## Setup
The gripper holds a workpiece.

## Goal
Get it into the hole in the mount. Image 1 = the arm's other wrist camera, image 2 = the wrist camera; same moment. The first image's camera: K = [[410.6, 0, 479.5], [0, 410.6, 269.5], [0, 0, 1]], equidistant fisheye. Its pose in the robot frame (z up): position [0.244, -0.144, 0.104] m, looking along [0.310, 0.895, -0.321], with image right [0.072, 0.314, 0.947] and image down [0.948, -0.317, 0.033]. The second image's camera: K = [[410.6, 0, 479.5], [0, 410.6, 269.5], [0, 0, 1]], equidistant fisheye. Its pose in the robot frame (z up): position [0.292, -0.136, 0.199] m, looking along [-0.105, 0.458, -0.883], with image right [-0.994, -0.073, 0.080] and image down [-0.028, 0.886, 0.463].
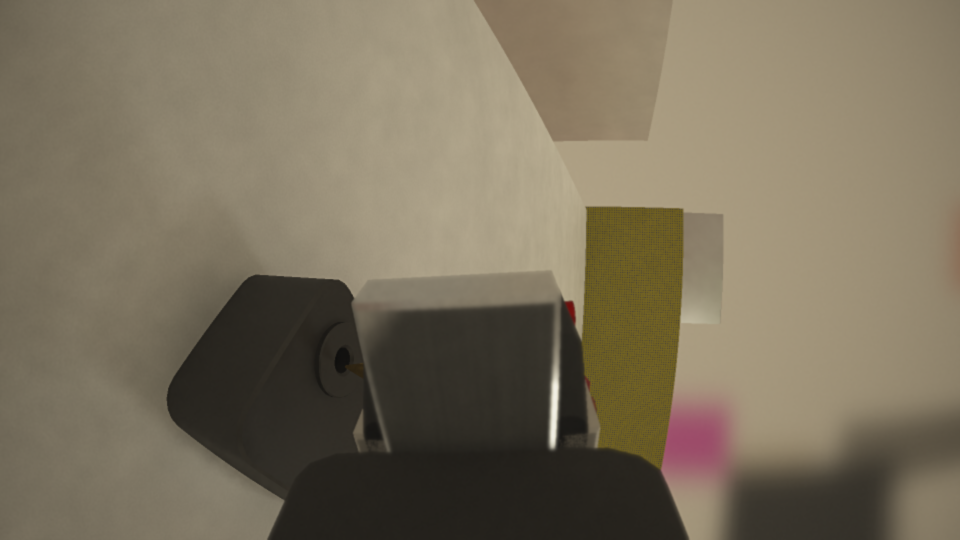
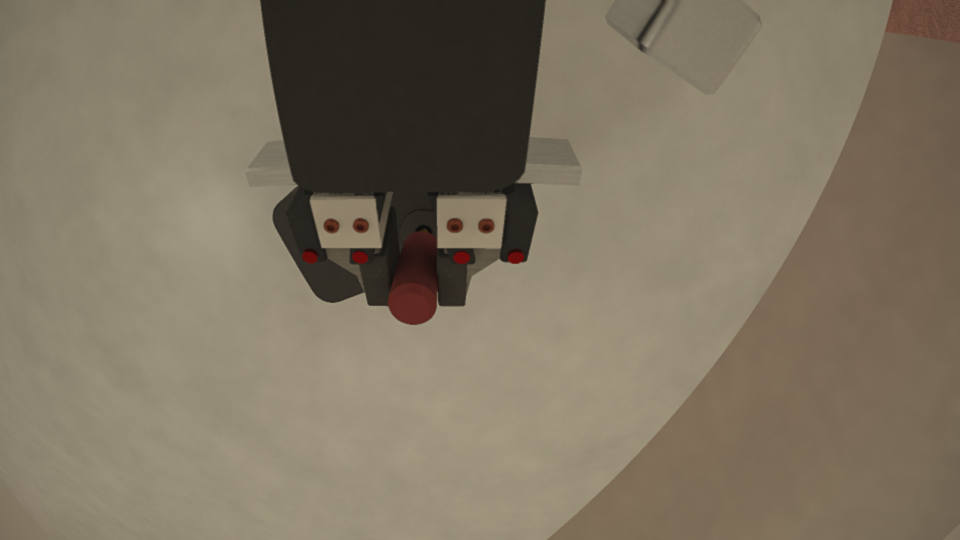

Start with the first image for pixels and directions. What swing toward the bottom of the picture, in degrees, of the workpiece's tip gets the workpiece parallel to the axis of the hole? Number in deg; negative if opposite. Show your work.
Tip at (346, 366)
10 mm back along its center line: (377, 373)
If it were straight, that would be at (377, 372)
The difference has a component of 0.9 px toward the bottom of the picture
At about 3.9 px/mm, that's 0.9 / 3.9 = 0.2 mm
Its back end leans asin(0.2 / 10) = 1° that way, so its tip points toward the top of the picture
So: 1

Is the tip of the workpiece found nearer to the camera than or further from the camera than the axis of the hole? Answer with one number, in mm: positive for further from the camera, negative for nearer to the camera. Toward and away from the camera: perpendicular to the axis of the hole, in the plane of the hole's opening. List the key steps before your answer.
The first image: tip at (346, 366), hole at (344, 360)
The second image: tip at (424, 229), hole at (423, 233)
Let g be the gap along the axis, d the offset away from the first image's camera, and s the offset downward in the first image
s ≈ 1.5 mm
In the first image it looks 0.6 mm out along the axis: 0.81 g + 0.59 d = 0.6
In the second image it looks 0.3 mm across the axis (right is positive): -0.51 d - 0.86 s = 0.3
Solving: g = 3.0 mm, d = -3.1 mm
So: -3.1
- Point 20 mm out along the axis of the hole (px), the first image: (407, 371)
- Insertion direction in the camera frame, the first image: [-0.95, -0.03, 0.32]
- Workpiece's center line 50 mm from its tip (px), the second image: (415, 288)
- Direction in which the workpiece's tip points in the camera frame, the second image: [-0.06, -0.45, 0.89]
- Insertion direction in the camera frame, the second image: [-0.08, -0.46, 0.88]
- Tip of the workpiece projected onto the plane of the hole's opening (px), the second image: (425, 226)
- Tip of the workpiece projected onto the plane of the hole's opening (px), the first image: (337, 364)
